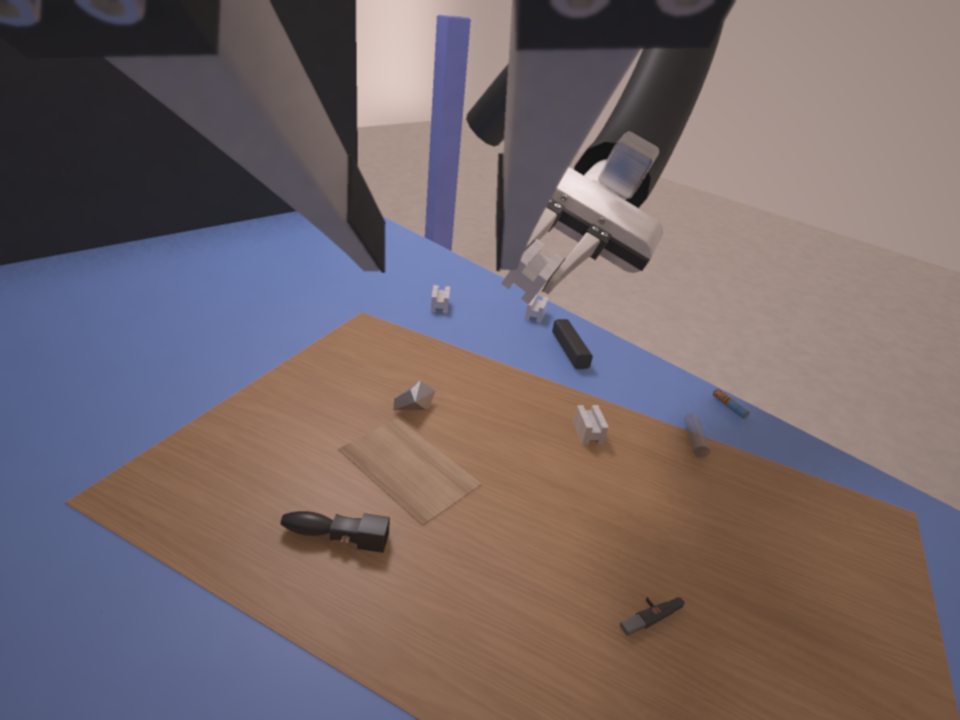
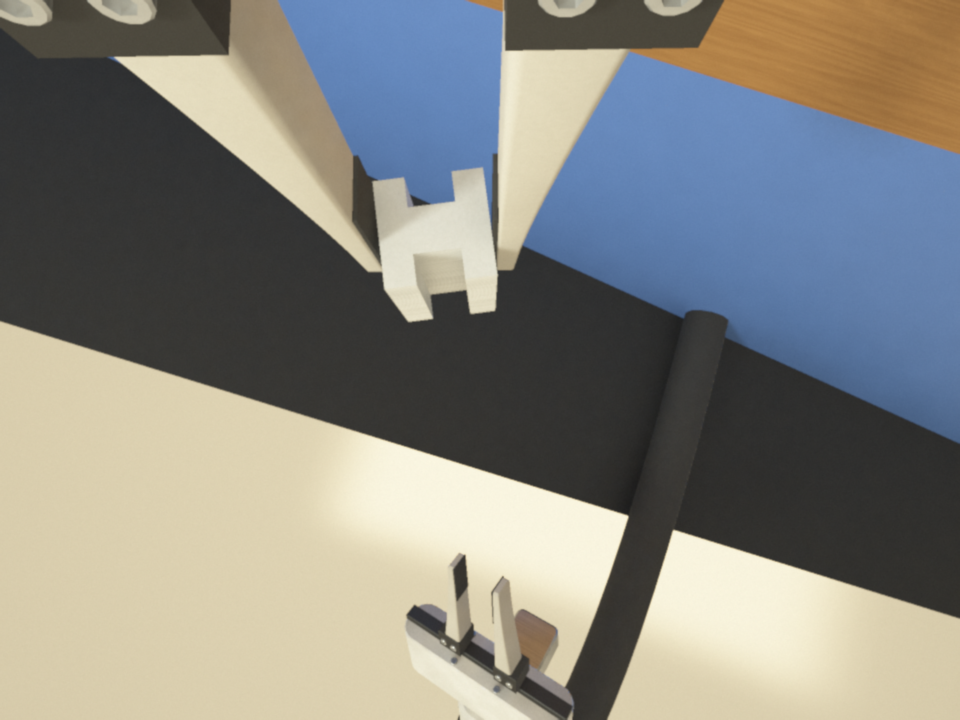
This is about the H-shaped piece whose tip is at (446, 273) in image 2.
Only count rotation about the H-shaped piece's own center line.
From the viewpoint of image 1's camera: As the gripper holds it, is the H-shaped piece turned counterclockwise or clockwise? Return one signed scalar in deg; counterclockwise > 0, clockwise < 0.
-7

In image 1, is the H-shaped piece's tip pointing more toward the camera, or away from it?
Toward
